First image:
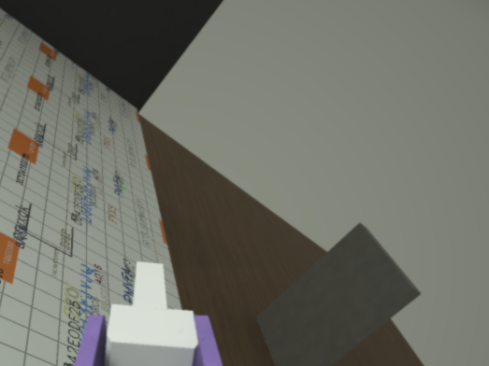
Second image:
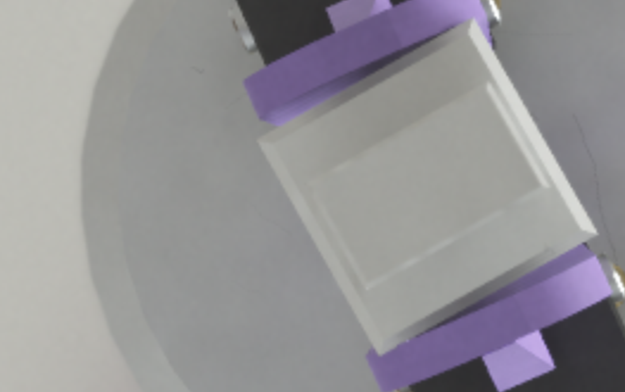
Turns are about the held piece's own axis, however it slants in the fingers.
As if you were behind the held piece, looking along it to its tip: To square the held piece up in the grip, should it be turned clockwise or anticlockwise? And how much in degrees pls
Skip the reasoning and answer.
Anticlockwise, 5 degrees

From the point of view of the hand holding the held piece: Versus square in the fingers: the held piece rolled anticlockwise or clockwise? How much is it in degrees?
Clockwise, 5 degrees

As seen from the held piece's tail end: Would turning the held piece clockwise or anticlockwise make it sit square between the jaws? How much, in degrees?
Anticlockwise, 5 degrees

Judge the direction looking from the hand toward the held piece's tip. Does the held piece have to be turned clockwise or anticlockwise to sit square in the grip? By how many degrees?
Anticlockwise, 5 degrees
